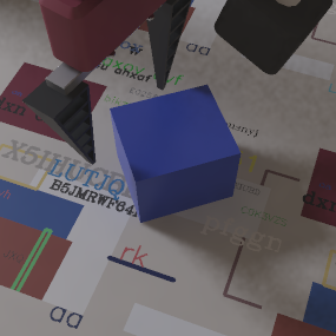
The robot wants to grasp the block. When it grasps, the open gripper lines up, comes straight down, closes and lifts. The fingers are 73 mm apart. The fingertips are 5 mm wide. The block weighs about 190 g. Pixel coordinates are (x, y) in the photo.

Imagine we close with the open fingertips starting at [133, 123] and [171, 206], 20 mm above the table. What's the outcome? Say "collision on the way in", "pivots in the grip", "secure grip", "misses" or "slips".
secure grip
